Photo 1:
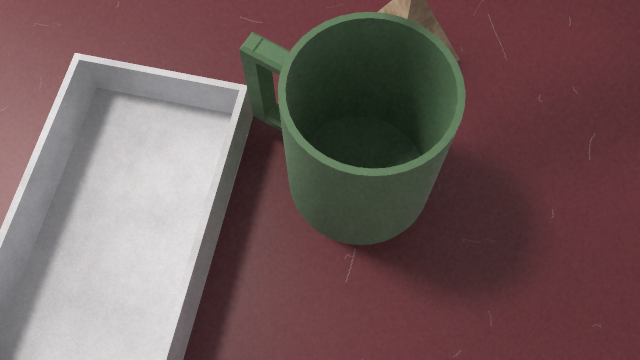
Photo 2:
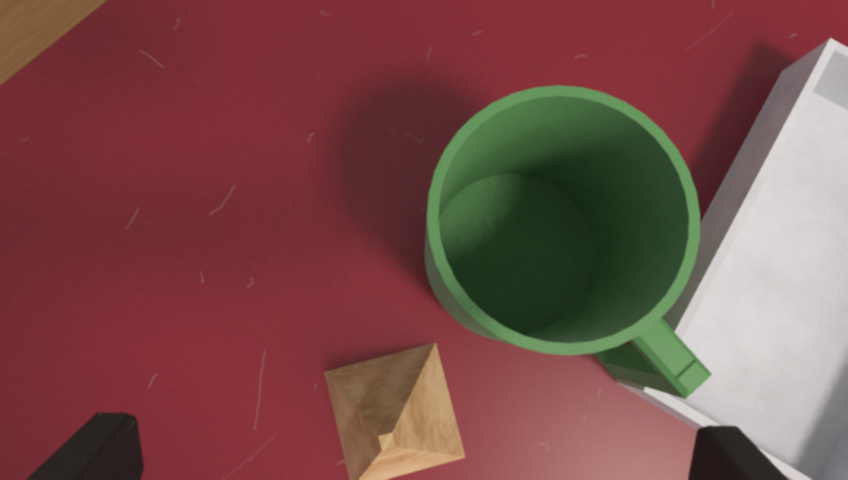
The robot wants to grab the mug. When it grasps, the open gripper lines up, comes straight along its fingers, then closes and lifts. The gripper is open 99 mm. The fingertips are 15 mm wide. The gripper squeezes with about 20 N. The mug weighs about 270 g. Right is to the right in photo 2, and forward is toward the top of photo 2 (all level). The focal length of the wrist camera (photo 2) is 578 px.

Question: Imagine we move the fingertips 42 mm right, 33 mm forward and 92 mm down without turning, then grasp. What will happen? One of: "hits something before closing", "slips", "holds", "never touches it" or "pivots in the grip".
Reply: holds
